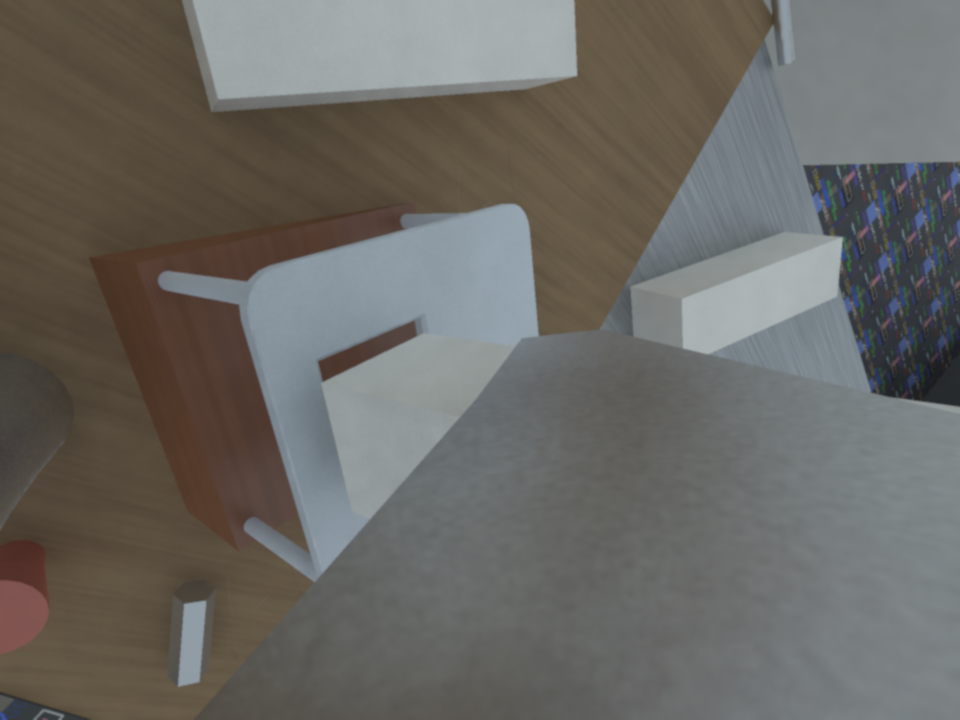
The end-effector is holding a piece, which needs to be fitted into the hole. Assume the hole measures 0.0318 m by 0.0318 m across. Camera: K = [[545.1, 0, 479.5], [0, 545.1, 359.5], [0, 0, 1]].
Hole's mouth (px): [388, 397]
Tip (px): [389, 418]
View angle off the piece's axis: 46°
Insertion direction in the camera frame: [-0.76, -0.16, 0.63]
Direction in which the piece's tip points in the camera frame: [-0.80, -0.13, 0.58]
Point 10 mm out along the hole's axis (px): [415, 406]
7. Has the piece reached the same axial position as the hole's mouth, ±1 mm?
No
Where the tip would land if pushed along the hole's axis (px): [369, 411]
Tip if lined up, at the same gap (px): [407, 403]
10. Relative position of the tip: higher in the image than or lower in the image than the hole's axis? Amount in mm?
5 mm lower
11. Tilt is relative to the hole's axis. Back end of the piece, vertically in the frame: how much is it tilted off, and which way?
3°, up
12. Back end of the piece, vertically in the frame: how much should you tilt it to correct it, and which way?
3°, down
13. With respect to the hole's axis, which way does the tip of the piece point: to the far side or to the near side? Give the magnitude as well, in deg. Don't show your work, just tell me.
3° to the near side
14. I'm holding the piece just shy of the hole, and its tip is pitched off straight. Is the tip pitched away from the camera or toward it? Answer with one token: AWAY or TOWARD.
TOWARD
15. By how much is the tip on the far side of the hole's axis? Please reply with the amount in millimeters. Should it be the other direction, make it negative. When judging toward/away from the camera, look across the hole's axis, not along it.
-4
